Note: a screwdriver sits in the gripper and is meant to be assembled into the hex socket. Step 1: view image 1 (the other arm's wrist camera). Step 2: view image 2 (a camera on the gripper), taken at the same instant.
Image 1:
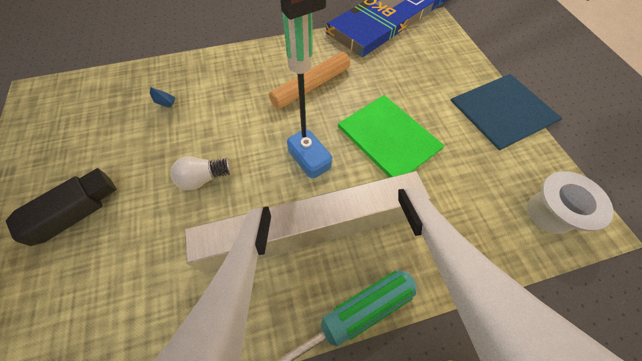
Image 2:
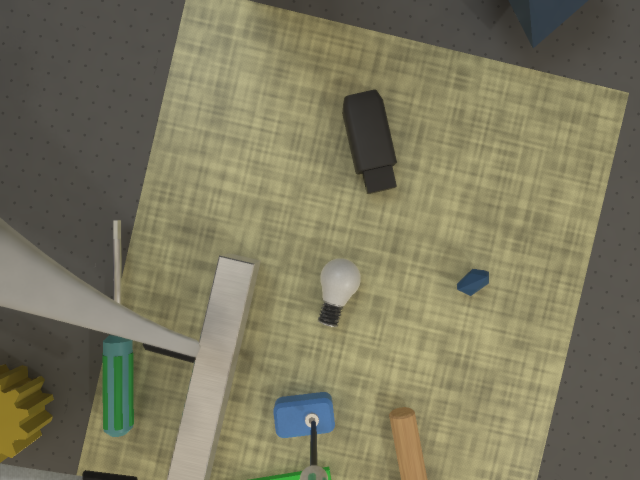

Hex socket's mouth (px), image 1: (306, 141)
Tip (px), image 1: (304, 136)
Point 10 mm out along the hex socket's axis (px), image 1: (305, 132)
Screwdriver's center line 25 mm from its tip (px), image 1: (302, 109)
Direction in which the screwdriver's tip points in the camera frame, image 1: [-0.01, 0.47, 0.88]
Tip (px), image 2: (313, 423)
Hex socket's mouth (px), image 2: (311, 420)
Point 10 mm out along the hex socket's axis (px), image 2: (311, 428)
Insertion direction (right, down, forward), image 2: [-0.02, -0.01, 1.00]
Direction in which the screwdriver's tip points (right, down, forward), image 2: [-0.02, -0.01, 1.00]
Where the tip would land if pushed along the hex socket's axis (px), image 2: (313, 418)
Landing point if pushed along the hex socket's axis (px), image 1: (304, 141)
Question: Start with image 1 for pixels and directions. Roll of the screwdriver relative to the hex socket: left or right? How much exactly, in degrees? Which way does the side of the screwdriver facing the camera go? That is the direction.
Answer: Hard to tell from this view: somewhere between 21° left and 18° right. I'd look again from closer, or from another side.
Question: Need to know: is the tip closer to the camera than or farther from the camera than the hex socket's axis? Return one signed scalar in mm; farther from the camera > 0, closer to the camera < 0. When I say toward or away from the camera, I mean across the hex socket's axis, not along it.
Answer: +0.3
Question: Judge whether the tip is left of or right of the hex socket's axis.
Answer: Left
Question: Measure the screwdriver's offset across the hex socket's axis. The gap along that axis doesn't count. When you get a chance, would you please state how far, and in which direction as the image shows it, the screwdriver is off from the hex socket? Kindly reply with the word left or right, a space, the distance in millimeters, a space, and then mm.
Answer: left 1.2 mm
